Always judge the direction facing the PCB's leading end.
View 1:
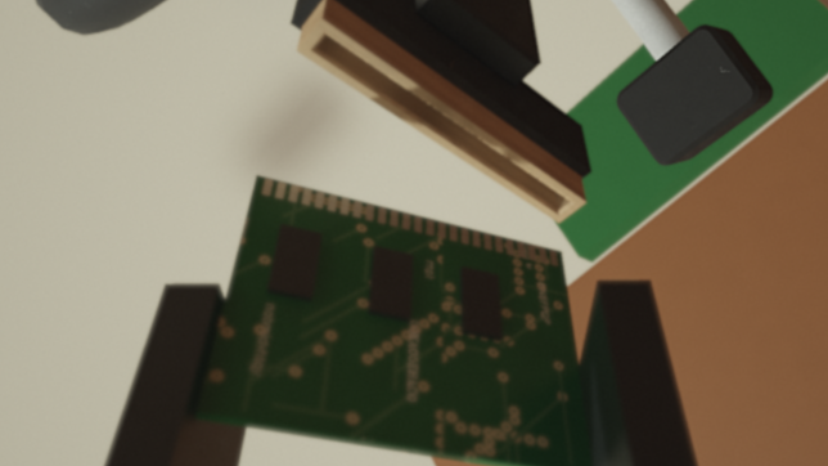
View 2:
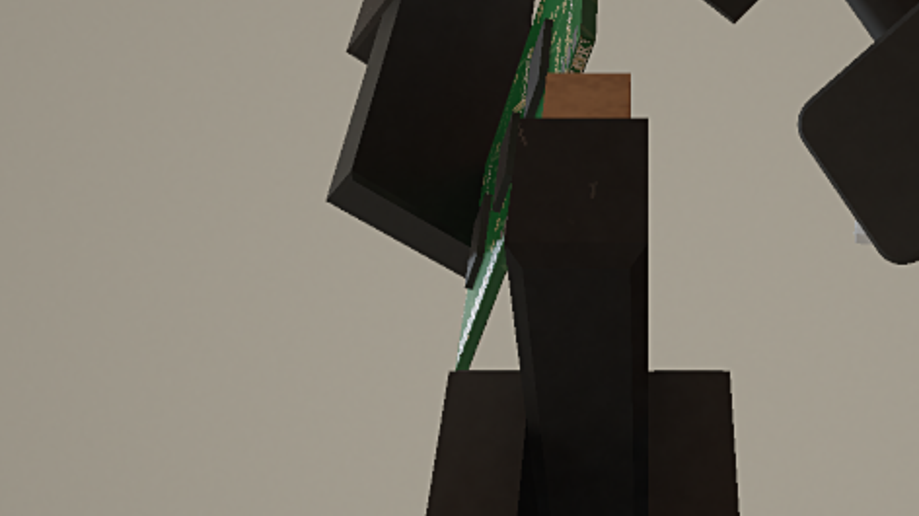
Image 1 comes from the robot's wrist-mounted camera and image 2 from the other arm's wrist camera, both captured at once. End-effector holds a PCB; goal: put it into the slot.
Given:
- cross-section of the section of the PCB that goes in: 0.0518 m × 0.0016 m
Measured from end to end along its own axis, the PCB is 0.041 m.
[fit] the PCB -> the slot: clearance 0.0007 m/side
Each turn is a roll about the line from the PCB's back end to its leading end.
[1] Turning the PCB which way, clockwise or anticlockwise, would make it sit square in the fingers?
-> clockwise
